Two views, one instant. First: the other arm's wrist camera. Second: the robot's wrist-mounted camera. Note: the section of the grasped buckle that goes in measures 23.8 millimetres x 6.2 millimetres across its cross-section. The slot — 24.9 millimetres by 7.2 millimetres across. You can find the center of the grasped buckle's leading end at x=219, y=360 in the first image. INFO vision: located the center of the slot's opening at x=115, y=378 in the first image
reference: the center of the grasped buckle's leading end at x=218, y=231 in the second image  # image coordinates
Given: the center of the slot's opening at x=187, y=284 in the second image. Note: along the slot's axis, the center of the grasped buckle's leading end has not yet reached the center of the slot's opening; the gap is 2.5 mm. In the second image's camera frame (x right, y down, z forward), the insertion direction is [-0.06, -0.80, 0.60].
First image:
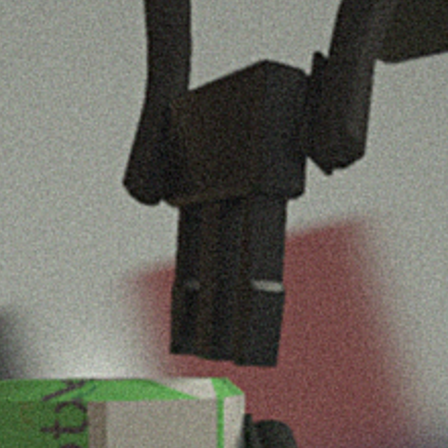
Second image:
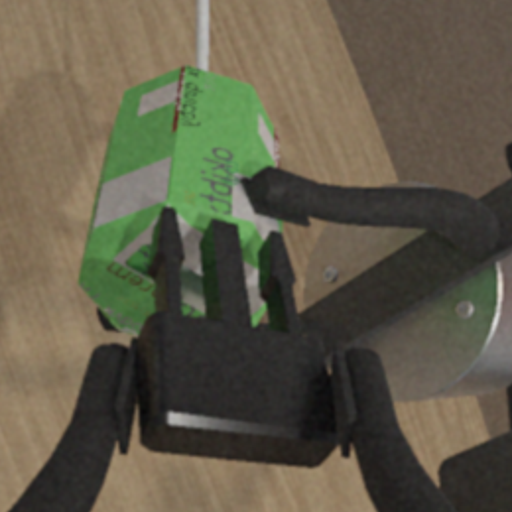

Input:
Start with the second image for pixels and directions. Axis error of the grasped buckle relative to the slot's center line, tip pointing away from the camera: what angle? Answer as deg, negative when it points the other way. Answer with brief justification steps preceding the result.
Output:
If it were straight, the grasped buckle would be seen about 43° from end-on
It's seen about 43° from end-on
Its rear end leans 43 - 43 = 0°
Answer: 0
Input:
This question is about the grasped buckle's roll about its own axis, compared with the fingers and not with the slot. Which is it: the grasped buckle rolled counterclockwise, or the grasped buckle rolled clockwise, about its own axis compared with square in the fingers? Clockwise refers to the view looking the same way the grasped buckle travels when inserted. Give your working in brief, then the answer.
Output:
Across its tip, its midline runs from x=157, y=218 to x=275, y=244
Square in the fingers, that would run from x=154, y=235 to x=281, y=228
So it's rolled about 21° clockwise
Answer: clockwise
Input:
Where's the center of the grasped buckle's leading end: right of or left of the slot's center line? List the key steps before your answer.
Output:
Tip at x=218, y=231, slot at x=187, y=284
Gap along the axis ≈ 2.5 mm
Pushed straight in, it lands at x=218, y=221
Its miss has a component of 27.9 px right
Scale that way ≈ 5.61 px/mm
Offset = 27.9 / 5.61 = 5.0 mm
Answer: right
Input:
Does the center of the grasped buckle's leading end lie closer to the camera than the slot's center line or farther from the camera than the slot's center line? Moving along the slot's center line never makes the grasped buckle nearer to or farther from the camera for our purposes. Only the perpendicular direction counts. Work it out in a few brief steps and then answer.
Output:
The second image: tip at x=218, y=231, slot at x=187, y=284
The first image: tip at x=219, y=360, slot at x=115, y=378
Let g be the gap along the axis, d the offset away from the second image's camera, and s the offset to the right in the second image
s ≈ 5.0 mm
In the second image it looks -9.2 mm out along the axis: 0.73 g + 0.68 d - 0.02 s = -9.2
In the first image it looks 2.6 mm out along the axis: 1.0 g - 0.01 d - 0.01 s = 2.6
Solving: g = 2.5 mm, d = -16.1 mm
Answer: closer
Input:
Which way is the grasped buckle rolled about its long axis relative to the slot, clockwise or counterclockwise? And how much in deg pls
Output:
counterclockwise, 21°
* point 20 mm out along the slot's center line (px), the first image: x=114, y=235
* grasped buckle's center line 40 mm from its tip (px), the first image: x=235, y=96
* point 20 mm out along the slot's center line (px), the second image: x=182, y=371
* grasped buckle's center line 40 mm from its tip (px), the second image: x=242, y=435
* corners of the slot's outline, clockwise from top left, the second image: x=122, y=263, x=146, y=241, x=249, y=305, x=223, y=323
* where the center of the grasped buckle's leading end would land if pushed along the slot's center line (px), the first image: x=219, y=377
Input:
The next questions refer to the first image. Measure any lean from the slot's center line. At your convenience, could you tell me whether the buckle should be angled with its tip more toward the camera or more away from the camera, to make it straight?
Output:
Toward
